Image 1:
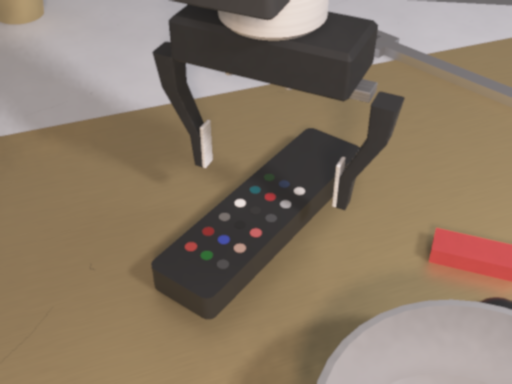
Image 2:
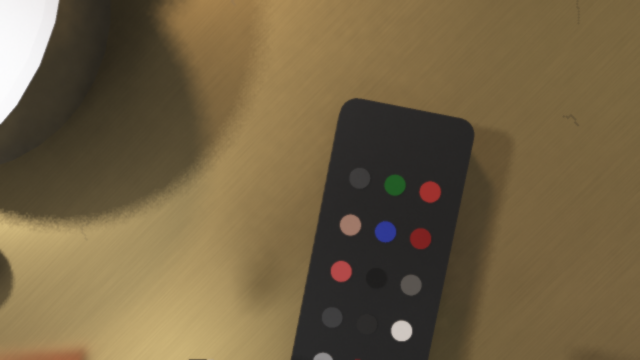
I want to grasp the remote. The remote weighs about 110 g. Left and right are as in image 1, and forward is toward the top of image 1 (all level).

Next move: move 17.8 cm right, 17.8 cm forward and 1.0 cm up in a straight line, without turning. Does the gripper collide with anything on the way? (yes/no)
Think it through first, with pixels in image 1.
Path of the gripper's tip: (269, 182) to (484, 33)
Height above the table: 3.6 cm to 4.6 cm
Nothing is in the way.
Answer: no
